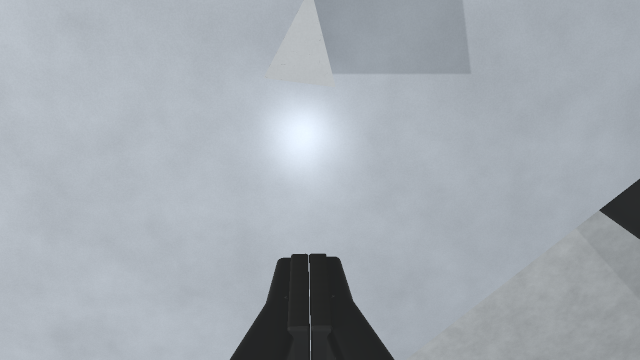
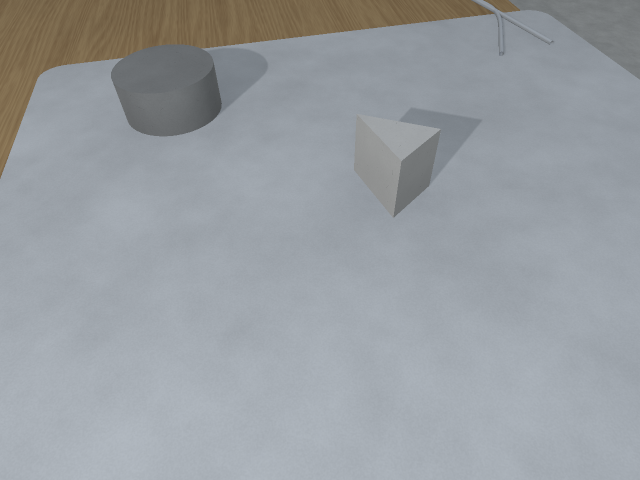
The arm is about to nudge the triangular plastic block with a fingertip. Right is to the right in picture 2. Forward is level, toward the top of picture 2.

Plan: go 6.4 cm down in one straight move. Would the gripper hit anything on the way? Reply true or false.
false
